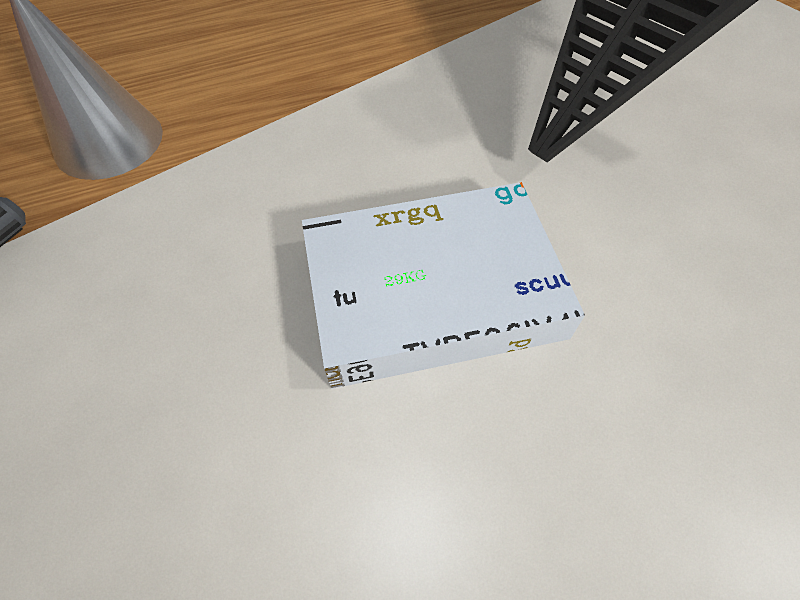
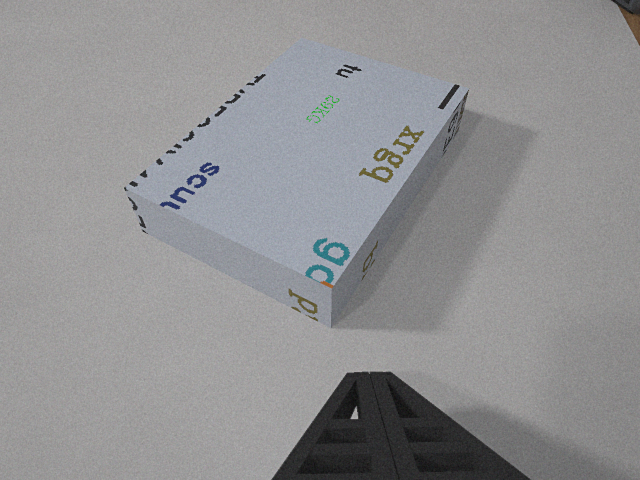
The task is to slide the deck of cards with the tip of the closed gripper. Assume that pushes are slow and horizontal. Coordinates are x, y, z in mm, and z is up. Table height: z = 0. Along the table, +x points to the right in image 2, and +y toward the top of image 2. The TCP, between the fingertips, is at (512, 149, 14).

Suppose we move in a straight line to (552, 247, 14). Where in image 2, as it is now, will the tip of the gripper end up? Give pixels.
(474, 98)

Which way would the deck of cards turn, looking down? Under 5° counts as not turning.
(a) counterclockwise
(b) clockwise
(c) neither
c

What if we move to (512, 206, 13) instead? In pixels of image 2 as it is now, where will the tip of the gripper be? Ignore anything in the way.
(356, 186)

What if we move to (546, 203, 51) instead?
(525, 72)
